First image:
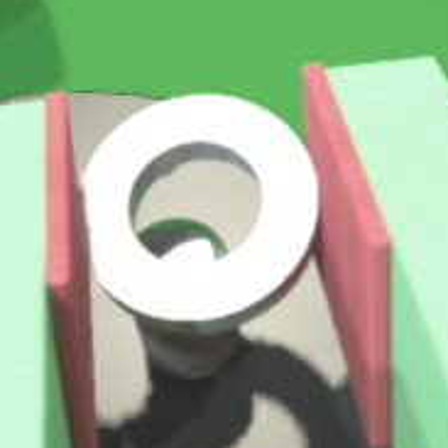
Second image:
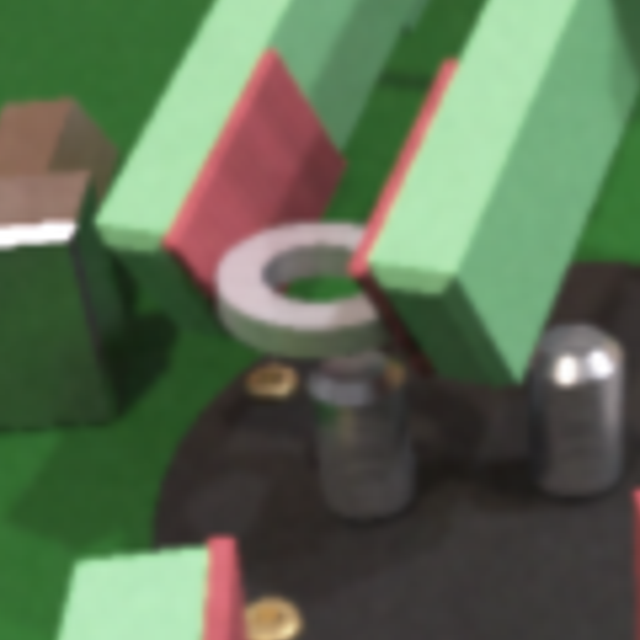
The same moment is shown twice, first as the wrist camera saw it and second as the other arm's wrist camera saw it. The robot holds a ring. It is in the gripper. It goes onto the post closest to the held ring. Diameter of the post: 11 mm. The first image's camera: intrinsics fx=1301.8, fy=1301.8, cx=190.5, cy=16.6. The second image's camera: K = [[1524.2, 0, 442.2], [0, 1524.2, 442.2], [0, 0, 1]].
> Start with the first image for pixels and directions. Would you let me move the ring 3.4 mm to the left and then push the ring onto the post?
Not yet. Swing the ring's top 5° to the right, pivoting on its leading end. Then make that move, and guide it straight on.
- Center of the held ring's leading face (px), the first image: [202, 220]
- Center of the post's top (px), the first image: [174, 260]
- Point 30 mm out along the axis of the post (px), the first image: [136, 99]
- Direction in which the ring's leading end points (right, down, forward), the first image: [0.17, 0.55, 0.82]
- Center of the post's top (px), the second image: [354, 365]
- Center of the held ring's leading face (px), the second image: [320, 304]
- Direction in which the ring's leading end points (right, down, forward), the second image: [-0.02, 0.80, 0.60]
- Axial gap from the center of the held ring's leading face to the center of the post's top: 7.3 mm
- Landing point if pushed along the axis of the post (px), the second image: [327, 359]
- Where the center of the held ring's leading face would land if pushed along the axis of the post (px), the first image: [208, 253]
